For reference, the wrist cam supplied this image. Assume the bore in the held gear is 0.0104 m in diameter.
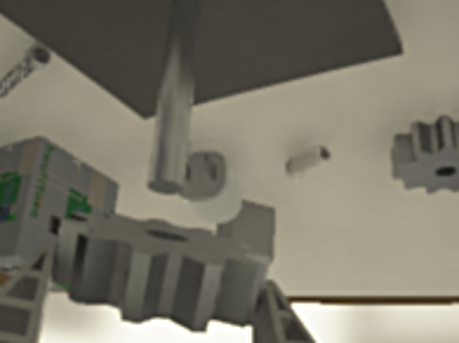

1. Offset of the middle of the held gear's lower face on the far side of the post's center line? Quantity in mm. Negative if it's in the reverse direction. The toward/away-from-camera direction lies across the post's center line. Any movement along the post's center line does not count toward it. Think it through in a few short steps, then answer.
Leading end at [166, 235], post at [165, 187]
Gap along the axis ≈ 12.3 mm
Pushed straight on, it lands at [172, 187]
Its miss has a component of 1.2 px toward the camera
Scale that way ≈ 1.6 px/mm
Offset = 1.2 / 1.6 = 0.7 mm
So: -0.7
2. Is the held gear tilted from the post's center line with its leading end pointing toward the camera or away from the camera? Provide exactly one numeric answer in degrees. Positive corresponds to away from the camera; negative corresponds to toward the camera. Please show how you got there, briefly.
If it were straight, the held gear would be seen about 72° from end-on
It's seen about 100° from end-on
Its tail end leans 100 - 72 = 28° away from the camera, so its leading end points toward the camera
So: -28
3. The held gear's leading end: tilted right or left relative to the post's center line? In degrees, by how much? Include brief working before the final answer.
Leading end at [166, 235]
10 mm back along its center line: [158, 276]
If it were straight, that would be at [161, 277]
The difference has a component of 2.9 px left
At about 4.31 px/mm, that's 2.9 / 4.31 = 0.7 mm
Its tail end leans asin(0.7 / 10) = 4° that way, so its leading end points right
So: 4° right
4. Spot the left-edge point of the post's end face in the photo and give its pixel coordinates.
[146, 185]
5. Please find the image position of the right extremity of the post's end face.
[183, 189]
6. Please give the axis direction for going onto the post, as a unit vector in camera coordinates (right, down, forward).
[0.13, -0.92, 0.36]
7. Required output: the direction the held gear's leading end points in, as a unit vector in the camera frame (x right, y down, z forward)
[0.18, -0.98, -0.11]
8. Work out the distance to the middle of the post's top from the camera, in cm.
12.9 cm
